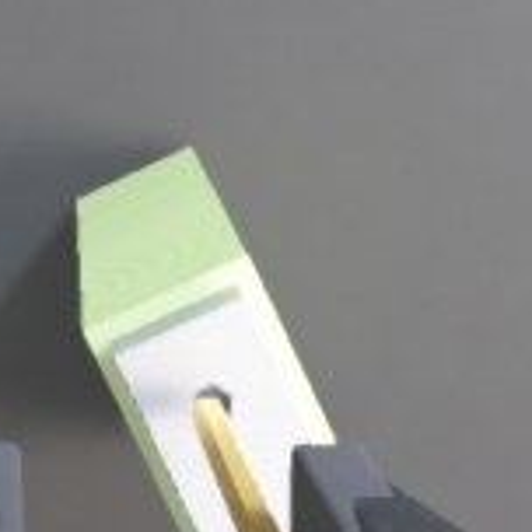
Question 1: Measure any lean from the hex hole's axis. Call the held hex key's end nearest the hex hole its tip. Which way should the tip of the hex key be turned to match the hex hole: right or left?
Right

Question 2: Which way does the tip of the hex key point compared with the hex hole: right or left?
Left

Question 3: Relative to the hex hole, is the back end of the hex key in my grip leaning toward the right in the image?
Yes

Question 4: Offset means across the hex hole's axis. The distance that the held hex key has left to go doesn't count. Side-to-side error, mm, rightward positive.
-0.8 mm

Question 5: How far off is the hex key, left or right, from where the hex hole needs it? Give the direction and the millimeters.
0.8 mm left

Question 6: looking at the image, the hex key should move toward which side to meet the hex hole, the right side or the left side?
the right side
